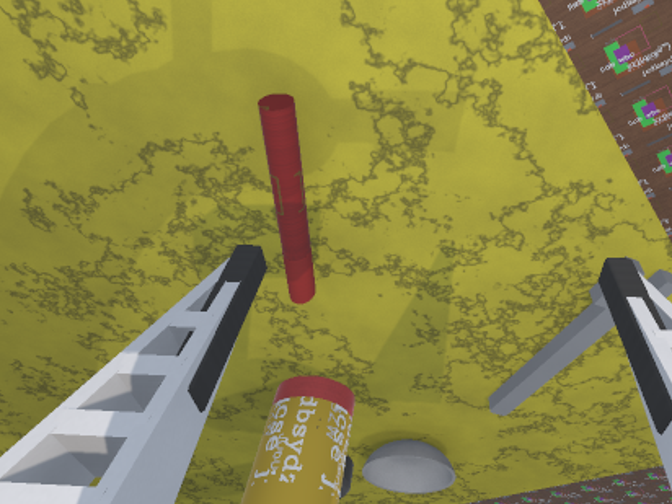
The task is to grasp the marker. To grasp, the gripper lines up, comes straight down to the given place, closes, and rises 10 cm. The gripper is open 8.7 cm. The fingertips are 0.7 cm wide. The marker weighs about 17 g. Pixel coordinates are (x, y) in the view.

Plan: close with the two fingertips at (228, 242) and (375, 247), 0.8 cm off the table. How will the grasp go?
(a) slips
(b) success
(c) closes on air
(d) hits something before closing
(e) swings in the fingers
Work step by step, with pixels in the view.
Way in: clear.
The fingers overlap it by 0.8 cm from their tips.
Width at the pads: 1.5 cm
Once gripped, the pads press on it about 5° from head-on.
Weight: about 17 g
Center of mass: (291, 212), 2.7 cm horizontally from the middle of where it's gripped
The pads can hold that.
Answer: b
